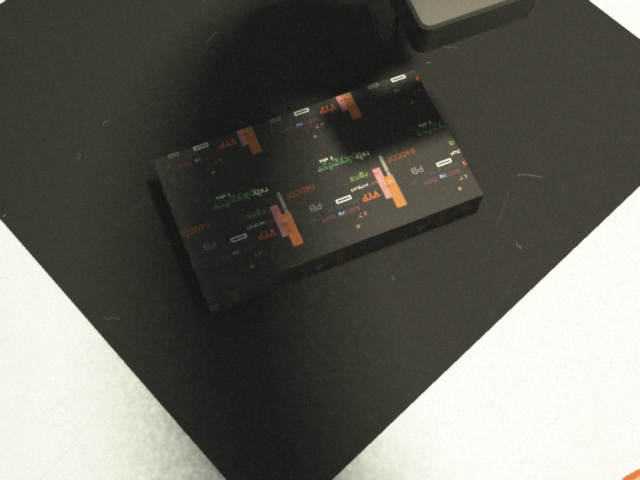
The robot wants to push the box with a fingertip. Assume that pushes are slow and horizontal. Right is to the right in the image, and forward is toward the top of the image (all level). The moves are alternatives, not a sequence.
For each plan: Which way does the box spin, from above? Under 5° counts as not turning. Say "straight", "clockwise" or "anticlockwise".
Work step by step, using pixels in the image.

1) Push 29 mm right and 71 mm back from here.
Center of mass: (316, 186)
Path: (390, 36) to (444, 134)
Looking along the push, its line passes 82 mm left of the center of mass.
Pushing on the left turns it clockwise.
Answer: clockwise

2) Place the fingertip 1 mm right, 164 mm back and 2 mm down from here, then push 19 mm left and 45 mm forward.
Center of mass: (316, 186)
Path: (401, 282) to (365, 208)
Looking along the push, its line passes 19 mm right of the center of mass.
Pushing on the right turns it counterclockwise.
Answer: anticlockwise
